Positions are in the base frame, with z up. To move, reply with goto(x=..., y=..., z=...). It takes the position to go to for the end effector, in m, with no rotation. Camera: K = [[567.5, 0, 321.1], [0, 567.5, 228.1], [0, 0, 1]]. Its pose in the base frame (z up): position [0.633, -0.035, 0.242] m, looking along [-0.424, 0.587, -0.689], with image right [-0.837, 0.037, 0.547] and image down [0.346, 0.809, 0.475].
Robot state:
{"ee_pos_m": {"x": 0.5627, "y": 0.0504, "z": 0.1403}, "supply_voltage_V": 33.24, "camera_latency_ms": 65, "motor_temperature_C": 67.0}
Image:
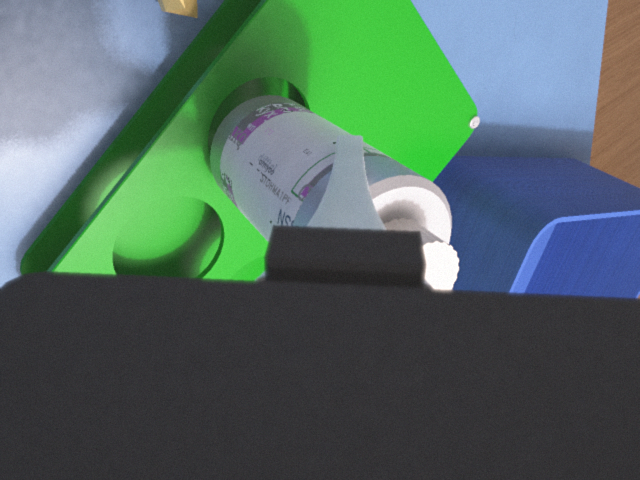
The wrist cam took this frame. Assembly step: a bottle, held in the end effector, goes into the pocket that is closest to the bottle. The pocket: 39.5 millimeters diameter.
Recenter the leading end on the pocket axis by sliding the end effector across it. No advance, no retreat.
goto(x=0.5596, y=0.0477, z=0.1403)
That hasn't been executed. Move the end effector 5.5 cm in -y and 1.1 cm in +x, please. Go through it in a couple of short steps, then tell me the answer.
Now at {"x": 0.5627, "y": 0.0504, "z": 0.1403}
Move by {"x": 0.0110, "y": -0.0550, "z": 0.0000}
x: 0.5627 + 0.0110 = 0.5737
y: 0.0504 - 0.0550 = -0.0046
z: 0.1403 + 0.0000 = 0.1403
=> goto(x=0.5737, y=-0.0046, z=0.1403)
